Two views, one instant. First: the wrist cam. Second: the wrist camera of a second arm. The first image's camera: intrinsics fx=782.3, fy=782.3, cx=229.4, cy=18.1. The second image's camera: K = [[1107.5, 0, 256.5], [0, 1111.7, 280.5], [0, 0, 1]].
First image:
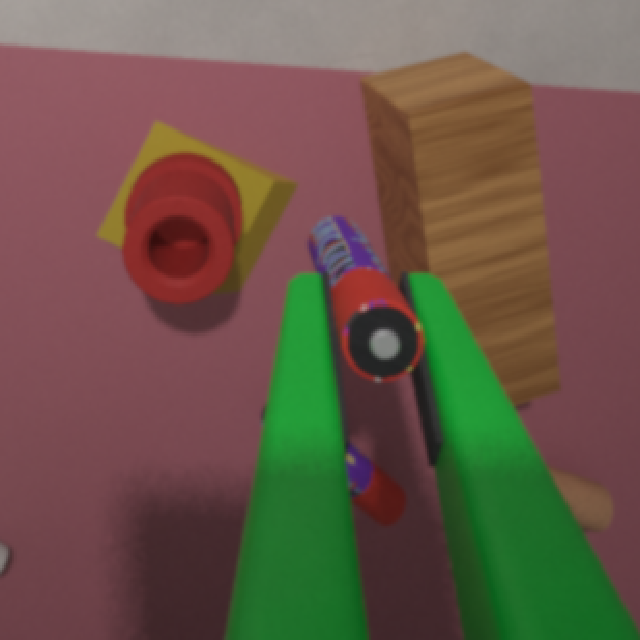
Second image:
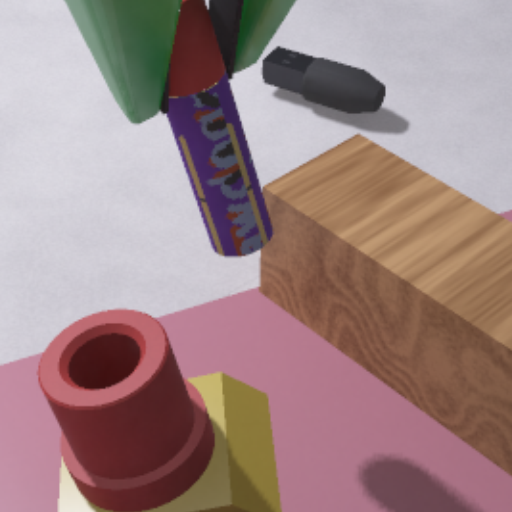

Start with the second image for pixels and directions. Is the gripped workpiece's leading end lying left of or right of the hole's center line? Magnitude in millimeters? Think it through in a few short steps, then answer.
Leading end at (243, 239), hole at (102, 355)
Gap along the axis ≈ 3.9 mm
Pushed straight in, it lands at (247, 256)
Its miss has a component of 170.1 px right
Scale that way ≈ 6.19 px/mm
Offset = 170.1 / 6.19 = 27.5 mm
Final answer: 27.5 mm right
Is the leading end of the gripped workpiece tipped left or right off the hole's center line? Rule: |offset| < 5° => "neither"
neither
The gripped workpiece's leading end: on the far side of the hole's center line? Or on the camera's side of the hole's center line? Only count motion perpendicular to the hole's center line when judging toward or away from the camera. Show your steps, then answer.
The second image: leading end at (243, 239), hole at (102, 355)
The first image: leading end at (335, 244), hole at (178, 251)
Let g be the gap along the axis, d the offset away from the second image's camera, and s the offset to the right in the second image
s ≈ 27.5 mm
In the second image it looks 8.4 mm out along the axis: 0.73 g + 0.68 d - 0.07 s = 8.4
In the first image it looks -5.6 mm out along the axis: 0.38 g - 0.92 d + 0.11 s = -5.6
Solving: g = 3.9 mm, d = 11.0 mm
Final answer: Far side
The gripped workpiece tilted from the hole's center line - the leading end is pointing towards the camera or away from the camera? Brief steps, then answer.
If it were straight, the gripped workpiece would be seen about 50° from end-on
It's seen about 56° from end-on
Its back end leans 56 - 50 = 6° away from the camera, so its leading end points towards the camera
Final answer: Towards
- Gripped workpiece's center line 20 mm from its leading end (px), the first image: (353, 280)
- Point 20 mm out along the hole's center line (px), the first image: (170, 299)
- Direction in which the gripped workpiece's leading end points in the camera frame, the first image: [0.00, 0.00, 1.00]
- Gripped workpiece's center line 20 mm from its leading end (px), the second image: (210, 136)
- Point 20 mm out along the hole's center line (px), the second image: (62, 262)
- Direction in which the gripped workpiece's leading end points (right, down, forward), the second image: [0.25, 0.77, 0.59]
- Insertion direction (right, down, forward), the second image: [0.20, 0.72, 0.67]
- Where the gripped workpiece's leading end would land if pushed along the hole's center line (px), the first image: (333, 236)
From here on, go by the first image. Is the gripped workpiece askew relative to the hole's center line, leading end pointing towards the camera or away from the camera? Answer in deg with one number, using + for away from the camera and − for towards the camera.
+6
